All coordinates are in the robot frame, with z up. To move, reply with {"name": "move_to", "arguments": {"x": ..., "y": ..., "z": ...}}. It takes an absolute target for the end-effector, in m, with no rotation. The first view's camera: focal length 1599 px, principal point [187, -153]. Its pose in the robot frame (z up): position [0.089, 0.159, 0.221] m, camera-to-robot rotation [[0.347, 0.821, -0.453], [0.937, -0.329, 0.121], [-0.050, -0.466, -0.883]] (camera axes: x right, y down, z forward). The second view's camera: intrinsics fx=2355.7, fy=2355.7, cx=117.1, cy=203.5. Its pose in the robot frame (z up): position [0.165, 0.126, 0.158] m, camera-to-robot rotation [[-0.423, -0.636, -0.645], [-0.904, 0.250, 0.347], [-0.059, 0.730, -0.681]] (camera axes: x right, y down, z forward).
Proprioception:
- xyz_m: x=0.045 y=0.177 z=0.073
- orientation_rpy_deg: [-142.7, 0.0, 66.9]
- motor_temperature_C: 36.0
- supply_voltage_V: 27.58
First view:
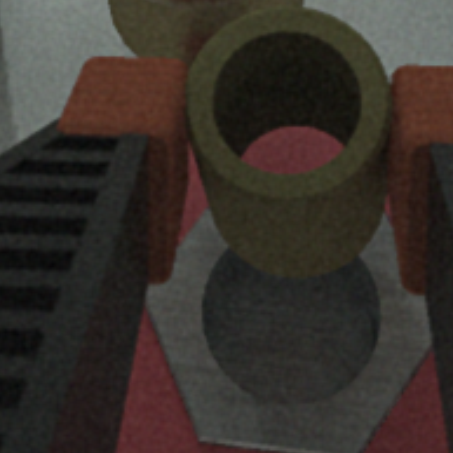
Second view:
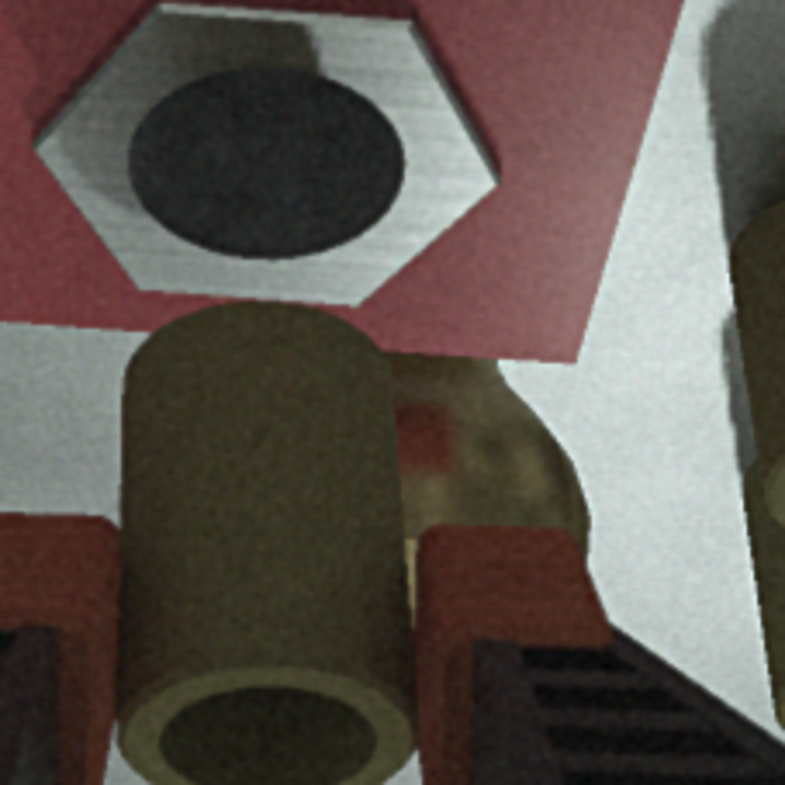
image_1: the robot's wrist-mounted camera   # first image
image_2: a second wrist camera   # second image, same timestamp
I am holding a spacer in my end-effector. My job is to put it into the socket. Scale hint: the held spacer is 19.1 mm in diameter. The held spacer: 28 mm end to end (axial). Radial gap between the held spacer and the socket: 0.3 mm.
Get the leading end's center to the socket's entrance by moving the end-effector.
{"name": "move_to", "arguments": {"x": 0.055, "y": 0.173, "z": 0.061}}
